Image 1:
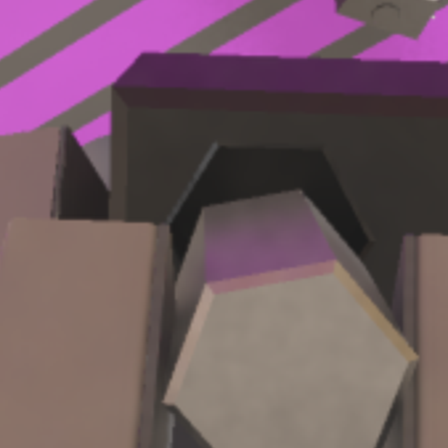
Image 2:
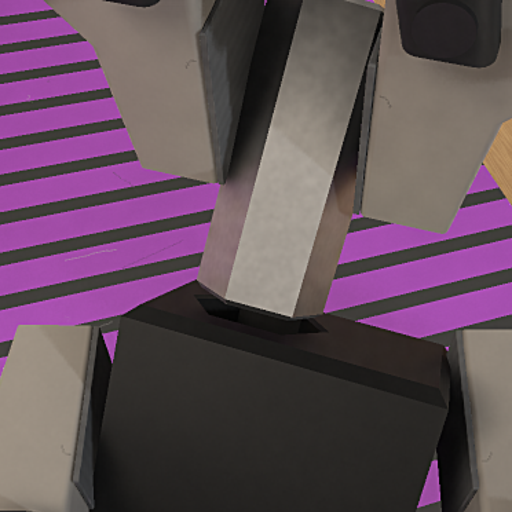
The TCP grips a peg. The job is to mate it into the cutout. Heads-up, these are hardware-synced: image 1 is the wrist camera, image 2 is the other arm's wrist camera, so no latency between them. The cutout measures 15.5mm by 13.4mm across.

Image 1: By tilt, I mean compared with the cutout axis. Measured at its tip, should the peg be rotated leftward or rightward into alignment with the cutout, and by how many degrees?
Rightward, 2°
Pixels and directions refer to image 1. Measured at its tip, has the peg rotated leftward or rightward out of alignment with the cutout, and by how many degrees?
Leftward, 2°
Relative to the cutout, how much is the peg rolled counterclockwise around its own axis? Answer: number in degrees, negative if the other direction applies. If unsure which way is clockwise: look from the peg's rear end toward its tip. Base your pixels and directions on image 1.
12
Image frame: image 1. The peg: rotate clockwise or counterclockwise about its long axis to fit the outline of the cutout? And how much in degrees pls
12 degrees clockwise
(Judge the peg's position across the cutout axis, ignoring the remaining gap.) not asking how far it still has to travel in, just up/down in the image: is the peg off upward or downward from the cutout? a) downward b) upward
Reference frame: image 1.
a
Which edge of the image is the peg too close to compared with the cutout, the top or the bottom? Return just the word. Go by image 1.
bottom
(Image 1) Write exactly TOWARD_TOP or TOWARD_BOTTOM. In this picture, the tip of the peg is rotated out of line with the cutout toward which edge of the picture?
TOWARD_BOTTOM
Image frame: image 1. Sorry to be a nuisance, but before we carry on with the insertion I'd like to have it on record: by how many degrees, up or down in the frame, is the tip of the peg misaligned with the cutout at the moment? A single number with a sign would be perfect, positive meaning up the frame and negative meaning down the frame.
-2°
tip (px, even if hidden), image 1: (266, 279)
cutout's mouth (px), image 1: (266, 237)
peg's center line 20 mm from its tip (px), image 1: (280, 338)
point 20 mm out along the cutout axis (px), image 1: (268, 298)
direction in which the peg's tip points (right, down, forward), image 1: [0.00, -0.23, 0.97]
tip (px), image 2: (258, 302)
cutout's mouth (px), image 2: (260, 313)
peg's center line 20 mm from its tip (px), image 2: (309, 117)
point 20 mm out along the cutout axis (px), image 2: (301, 134)
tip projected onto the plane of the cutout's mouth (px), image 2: (254, 317)
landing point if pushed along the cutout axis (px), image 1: (265, 274)
